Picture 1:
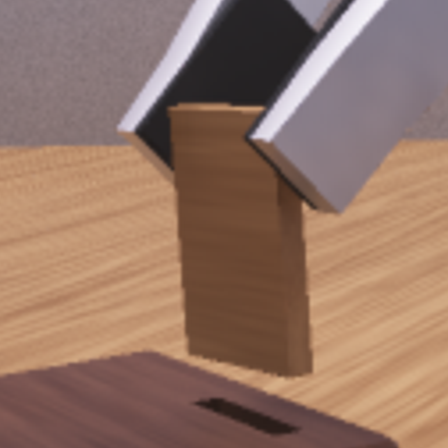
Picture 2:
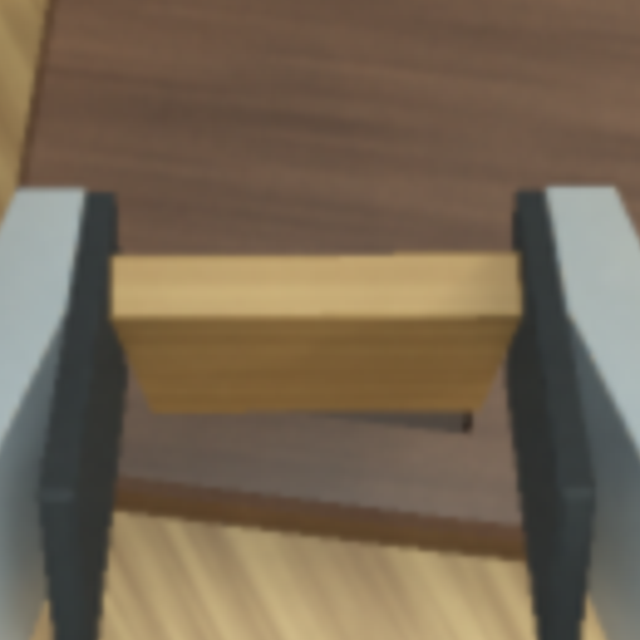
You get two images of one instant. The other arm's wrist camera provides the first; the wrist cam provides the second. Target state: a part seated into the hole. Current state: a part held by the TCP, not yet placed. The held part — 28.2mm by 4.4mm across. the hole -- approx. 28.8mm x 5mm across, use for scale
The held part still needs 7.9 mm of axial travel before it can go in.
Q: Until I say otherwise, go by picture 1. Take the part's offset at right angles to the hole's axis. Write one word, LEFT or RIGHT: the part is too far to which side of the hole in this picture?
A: RIGHT

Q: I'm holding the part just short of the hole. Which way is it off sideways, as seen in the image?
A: Right.

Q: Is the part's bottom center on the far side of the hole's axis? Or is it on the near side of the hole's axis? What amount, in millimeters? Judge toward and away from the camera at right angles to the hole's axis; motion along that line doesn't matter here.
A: far side, 0.9 mm

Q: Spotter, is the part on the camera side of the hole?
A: No

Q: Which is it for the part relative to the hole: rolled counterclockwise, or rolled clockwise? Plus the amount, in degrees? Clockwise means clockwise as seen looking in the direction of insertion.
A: counterclockwise, 8 degrees

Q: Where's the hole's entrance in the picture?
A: (245, 415)

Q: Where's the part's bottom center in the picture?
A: (248, 364)

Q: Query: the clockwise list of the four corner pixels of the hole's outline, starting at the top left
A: (190, 402), (219, 397), (303, 430), (273, 436)

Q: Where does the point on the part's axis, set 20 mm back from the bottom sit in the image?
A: (239, 236)

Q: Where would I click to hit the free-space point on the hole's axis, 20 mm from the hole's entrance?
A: (236, 288)

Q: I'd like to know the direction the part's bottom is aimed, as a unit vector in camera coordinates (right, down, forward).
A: [0.06, 0.99, 0.13]

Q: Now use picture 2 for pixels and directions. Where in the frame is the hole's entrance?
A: (313, 387)

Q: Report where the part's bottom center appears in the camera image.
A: (316, 387)

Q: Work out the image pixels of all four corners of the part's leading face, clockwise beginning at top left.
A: (152, 362), (479, 361), (480, 411), (152, 412)

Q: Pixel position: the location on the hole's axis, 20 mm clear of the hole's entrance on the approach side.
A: (313, 344)

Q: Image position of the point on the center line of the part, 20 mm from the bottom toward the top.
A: (316, 341)

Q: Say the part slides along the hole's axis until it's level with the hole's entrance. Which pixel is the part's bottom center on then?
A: (316, 402)

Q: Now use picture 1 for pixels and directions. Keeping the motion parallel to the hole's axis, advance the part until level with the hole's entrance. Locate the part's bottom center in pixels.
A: (251, 413)
